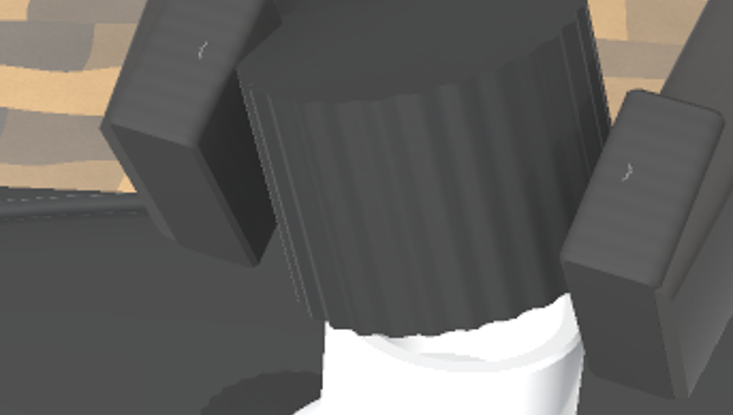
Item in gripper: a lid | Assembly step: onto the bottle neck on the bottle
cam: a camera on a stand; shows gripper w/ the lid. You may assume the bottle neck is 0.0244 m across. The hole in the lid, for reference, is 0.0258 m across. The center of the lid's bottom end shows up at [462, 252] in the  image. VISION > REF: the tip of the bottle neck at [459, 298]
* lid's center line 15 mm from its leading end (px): [427, 104]
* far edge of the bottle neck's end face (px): [465, 229]
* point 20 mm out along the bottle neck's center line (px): [477, 112]
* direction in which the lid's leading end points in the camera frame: [0.20, 0.87, 0.45]
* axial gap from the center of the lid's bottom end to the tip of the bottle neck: 0.005 m
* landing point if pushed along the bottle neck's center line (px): [458, 298]
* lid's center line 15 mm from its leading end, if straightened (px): [476, 111]
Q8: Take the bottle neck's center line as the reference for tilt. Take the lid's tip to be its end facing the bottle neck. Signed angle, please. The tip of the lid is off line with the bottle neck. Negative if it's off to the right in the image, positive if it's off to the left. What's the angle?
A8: -16.9°
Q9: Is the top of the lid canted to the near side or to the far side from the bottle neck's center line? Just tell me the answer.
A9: far side
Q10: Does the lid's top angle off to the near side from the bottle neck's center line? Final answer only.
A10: no
